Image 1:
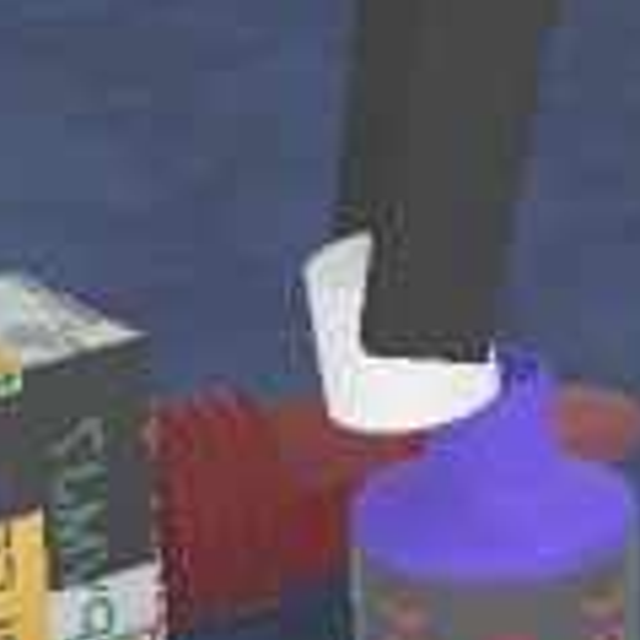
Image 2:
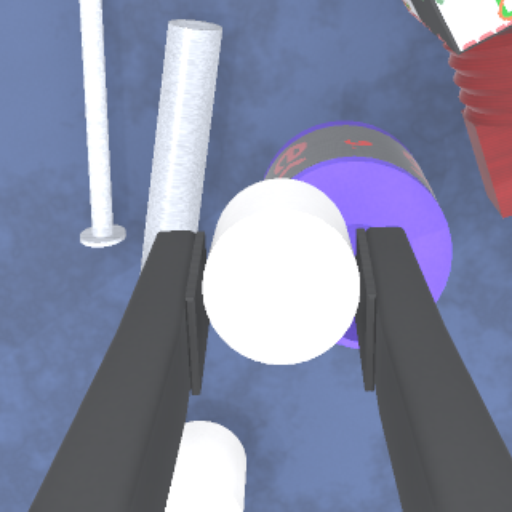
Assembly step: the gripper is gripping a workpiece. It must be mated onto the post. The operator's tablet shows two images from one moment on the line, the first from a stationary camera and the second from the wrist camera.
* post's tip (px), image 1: (490, 369)
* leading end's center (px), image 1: (413, 397)
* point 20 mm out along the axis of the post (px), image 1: (487, 224)
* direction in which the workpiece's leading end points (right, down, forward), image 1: [0.17, 0.89, 0.43]
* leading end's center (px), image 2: (281, 244)
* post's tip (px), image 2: (364, 305)
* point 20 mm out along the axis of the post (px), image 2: (378, 374)
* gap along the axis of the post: 2 mm
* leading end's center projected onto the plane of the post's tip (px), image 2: (281, 238)
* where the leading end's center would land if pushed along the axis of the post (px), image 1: (414, 414)
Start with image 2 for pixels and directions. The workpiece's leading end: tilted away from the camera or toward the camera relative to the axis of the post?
away
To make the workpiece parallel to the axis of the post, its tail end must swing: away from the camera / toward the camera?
away
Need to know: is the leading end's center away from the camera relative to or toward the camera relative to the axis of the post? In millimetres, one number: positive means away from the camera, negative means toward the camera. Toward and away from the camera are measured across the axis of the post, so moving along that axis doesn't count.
-14
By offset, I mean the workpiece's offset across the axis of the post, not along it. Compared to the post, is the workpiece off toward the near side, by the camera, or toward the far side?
Toward the near side, 14 mm.
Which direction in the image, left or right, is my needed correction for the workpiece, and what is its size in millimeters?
Right, 13 mm
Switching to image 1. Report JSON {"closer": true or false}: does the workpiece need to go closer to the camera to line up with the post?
{"closer": false}
